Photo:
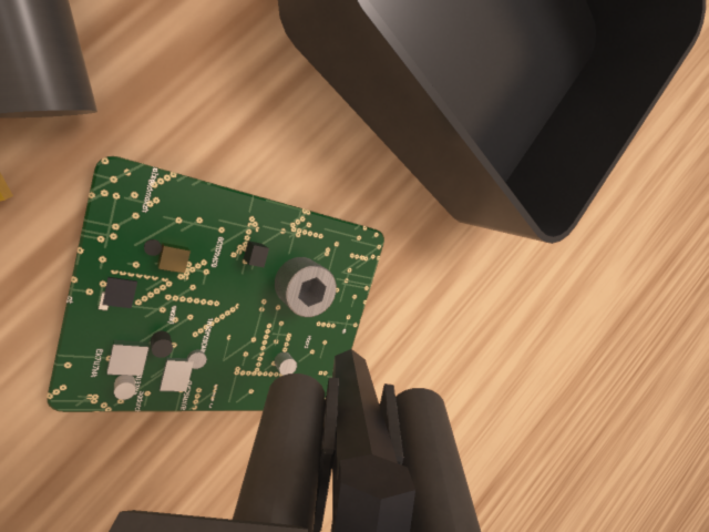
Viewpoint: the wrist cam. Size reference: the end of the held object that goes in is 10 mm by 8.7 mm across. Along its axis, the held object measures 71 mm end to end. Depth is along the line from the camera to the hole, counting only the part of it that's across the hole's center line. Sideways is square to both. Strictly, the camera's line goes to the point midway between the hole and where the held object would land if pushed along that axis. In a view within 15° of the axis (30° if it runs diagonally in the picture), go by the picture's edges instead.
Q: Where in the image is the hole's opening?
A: (312, 292)

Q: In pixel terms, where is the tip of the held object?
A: (348, 365)

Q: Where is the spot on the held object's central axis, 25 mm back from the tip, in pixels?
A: (353, 397)

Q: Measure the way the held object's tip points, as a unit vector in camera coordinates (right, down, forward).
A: [-0.05, -0.03, 1.00]

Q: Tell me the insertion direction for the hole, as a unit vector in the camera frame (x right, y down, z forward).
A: [-0.48, -0.25, 0.84]

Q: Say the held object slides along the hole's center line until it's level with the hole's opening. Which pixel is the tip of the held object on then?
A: (306, 323)

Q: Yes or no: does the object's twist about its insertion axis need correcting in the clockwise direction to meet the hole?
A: Yes

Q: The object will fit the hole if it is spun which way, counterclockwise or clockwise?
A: clockwise

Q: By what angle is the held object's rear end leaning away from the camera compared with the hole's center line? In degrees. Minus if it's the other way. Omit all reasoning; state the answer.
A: -28
